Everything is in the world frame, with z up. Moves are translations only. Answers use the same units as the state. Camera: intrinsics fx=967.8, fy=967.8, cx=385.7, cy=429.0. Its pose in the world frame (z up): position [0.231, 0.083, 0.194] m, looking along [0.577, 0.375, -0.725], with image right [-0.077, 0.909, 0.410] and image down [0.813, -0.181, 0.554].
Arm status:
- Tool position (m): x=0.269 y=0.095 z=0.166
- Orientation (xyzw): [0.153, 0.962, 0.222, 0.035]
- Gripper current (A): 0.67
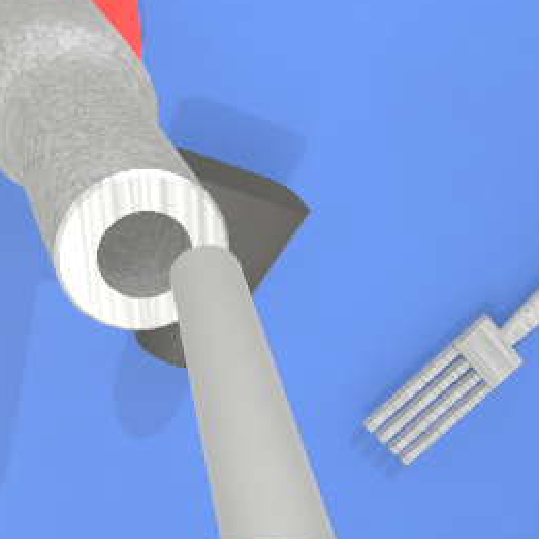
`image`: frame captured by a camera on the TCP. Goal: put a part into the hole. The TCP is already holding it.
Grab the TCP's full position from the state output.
x=0.269 y=0.095 z=0.166
